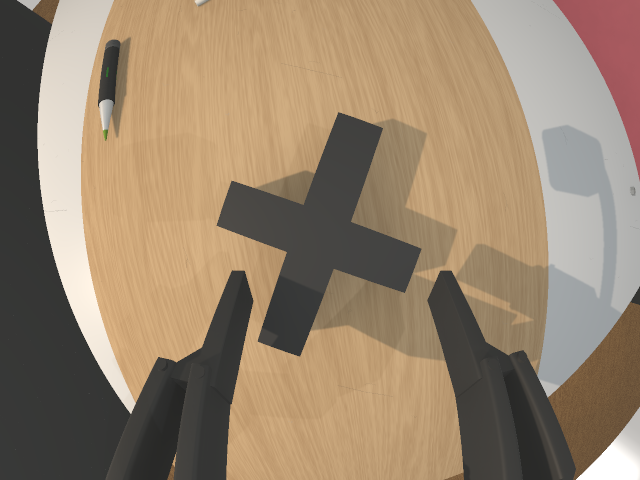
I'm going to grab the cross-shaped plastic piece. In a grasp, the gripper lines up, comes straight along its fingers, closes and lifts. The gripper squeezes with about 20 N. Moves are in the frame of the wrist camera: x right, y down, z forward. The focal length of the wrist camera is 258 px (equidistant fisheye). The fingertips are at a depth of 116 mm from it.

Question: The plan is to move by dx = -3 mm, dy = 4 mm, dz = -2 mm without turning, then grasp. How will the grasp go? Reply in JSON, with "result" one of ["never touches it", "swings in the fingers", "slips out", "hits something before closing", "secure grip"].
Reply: {"result": "secure grip"}

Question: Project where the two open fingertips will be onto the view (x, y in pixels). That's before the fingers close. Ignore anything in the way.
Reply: (243, 295) and (429, 295)

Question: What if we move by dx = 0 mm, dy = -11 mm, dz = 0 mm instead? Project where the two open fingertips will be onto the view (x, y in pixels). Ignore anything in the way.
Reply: (248, 264) and (434, 265)

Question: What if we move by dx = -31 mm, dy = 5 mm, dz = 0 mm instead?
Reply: (191, 294) and (371, 300)

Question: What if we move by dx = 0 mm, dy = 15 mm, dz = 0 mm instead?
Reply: (250, 317) and (431, 316)

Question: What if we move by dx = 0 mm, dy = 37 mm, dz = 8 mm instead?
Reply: (257, 353) and (421, 351)
